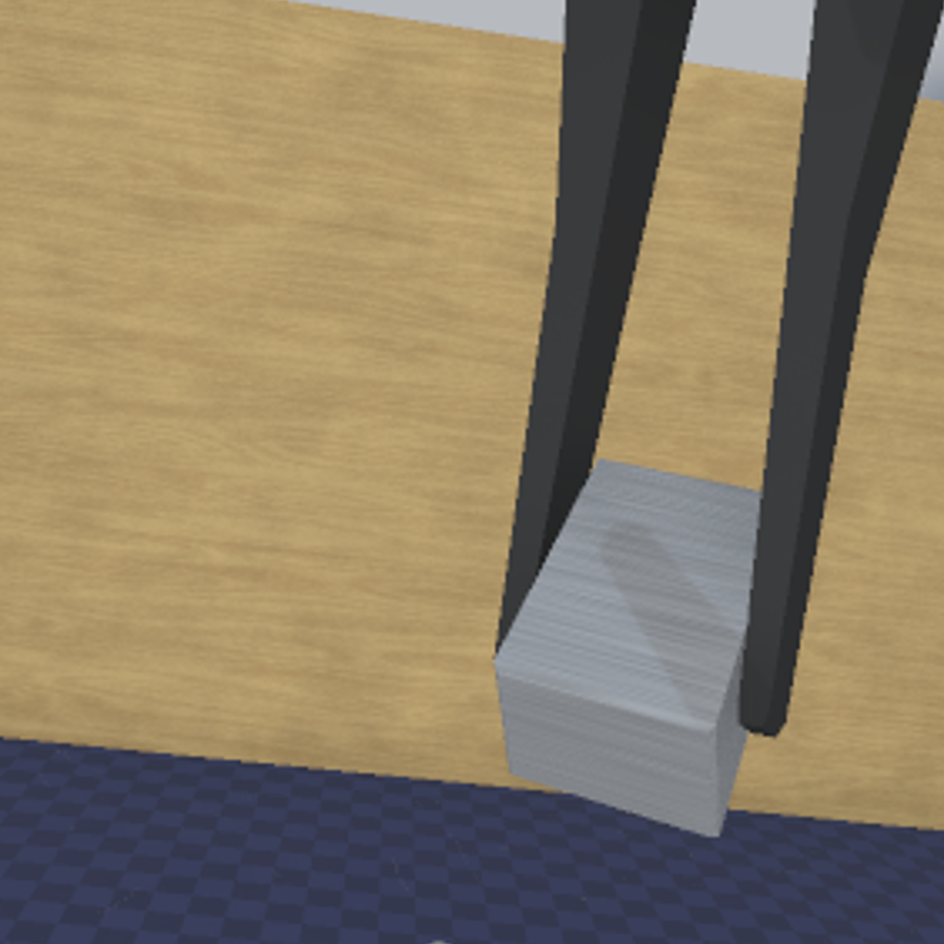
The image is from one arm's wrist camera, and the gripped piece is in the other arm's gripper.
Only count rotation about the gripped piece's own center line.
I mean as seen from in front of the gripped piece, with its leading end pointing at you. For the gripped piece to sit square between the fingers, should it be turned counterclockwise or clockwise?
Counterclockwise

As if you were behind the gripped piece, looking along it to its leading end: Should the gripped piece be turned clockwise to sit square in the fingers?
Yes

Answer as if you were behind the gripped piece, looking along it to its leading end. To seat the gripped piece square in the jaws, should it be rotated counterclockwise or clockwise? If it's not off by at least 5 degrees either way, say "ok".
Clockwise

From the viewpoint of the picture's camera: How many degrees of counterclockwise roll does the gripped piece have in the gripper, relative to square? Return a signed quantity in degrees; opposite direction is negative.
-8
